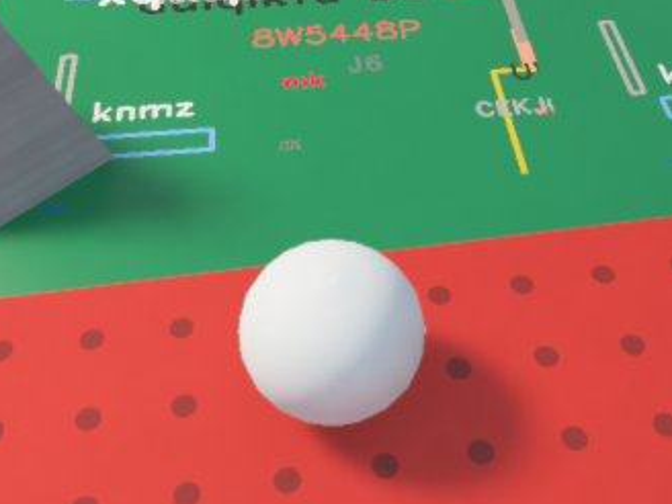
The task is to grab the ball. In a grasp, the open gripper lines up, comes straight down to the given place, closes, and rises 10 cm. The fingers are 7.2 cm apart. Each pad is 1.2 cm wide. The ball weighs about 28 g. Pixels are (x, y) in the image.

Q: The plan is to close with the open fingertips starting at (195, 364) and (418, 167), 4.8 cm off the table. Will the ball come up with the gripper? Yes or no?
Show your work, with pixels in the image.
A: Way in: clear.
Between the pads: nothing. They close 0.3 cm short of it.
Answer: No
